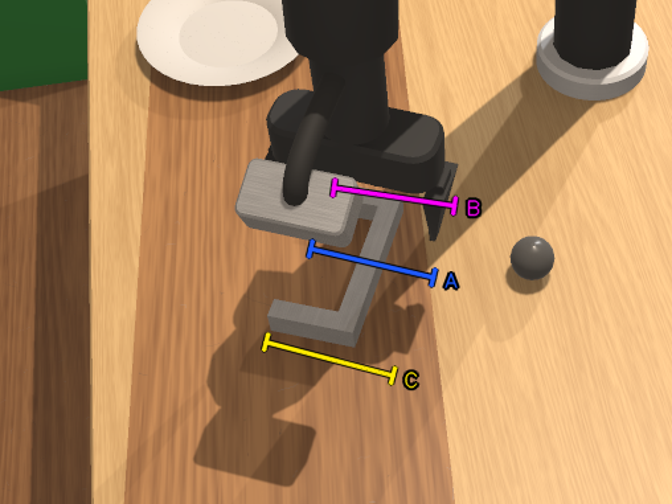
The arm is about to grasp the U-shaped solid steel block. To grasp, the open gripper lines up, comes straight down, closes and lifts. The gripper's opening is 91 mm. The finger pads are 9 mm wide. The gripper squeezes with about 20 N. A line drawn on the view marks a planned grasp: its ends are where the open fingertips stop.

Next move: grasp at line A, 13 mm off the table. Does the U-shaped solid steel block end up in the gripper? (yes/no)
yes
